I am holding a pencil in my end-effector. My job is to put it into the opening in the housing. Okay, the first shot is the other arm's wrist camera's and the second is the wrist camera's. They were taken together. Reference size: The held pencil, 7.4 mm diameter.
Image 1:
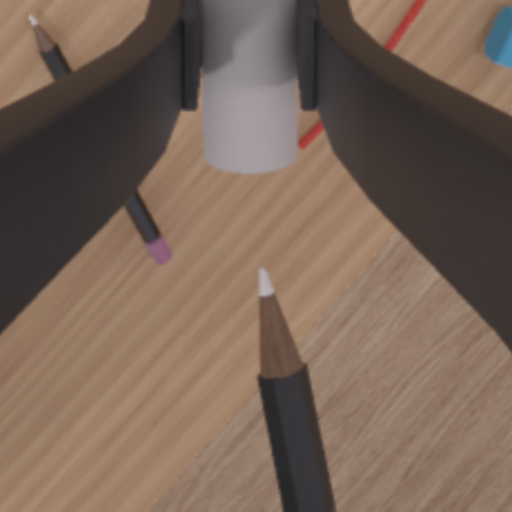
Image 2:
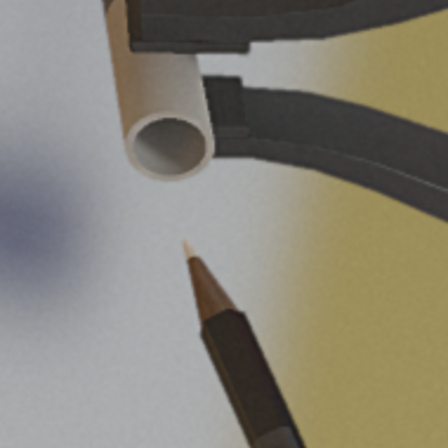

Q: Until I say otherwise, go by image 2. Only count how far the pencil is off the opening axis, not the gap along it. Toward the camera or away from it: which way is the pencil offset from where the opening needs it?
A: Away
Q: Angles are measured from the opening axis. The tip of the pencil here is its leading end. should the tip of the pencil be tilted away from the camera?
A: yes
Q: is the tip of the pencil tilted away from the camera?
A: no
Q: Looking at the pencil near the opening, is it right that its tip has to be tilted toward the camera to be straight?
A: No
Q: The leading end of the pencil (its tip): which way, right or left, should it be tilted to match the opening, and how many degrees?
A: Right, 13°
